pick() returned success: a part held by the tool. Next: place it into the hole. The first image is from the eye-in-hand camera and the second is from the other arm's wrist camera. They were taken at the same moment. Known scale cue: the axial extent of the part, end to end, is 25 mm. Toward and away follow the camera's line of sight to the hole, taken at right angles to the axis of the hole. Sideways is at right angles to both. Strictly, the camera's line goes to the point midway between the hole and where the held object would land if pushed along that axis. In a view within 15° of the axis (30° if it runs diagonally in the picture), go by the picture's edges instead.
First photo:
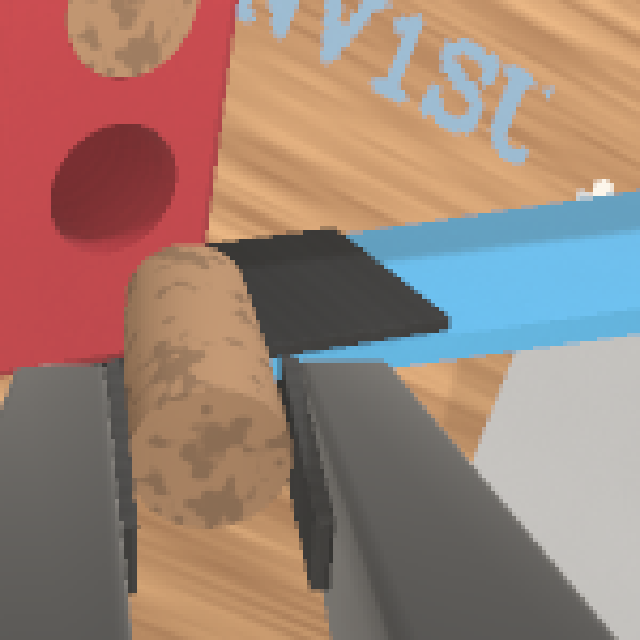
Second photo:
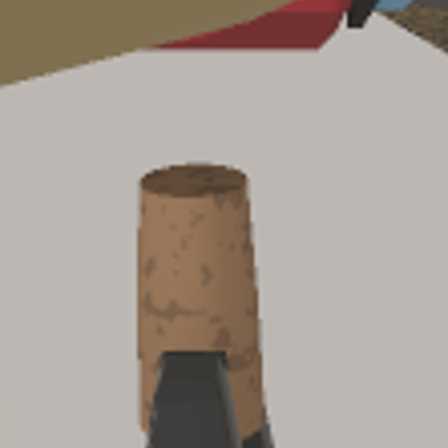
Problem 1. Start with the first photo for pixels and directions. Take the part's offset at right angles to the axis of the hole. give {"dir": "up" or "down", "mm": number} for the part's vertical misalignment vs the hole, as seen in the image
{"dir": "down", "mm": 2.9}
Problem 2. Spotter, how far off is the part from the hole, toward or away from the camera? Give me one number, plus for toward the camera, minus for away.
-2.6 mm
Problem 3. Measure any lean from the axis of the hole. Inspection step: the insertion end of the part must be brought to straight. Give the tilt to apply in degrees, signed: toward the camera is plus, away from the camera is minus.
17°
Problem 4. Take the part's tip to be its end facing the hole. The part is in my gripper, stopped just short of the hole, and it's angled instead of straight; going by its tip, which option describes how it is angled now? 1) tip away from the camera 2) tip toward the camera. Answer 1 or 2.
1
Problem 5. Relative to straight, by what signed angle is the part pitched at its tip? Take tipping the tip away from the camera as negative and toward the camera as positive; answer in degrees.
-17°
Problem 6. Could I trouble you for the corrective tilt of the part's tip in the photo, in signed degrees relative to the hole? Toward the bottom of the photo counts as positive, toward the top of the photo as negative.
+18°
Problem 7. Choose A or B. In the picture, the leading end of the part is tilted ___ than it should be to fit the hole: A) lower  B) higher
B
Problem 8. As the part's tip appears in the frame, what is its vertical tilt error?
Tip tilted up
